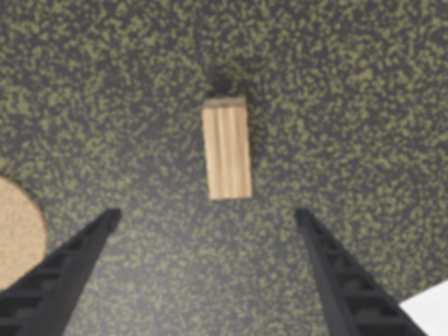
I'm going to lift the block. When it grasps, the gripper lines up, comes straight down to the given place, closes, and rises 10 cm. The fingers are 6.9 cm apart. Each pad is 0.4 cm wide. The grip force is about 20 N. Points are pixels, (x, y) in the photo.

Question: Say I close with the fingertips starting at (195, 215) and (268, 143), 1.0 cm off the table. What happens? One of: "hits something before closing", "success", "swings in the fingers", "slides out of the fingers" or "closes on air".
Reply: slides out of the fingers
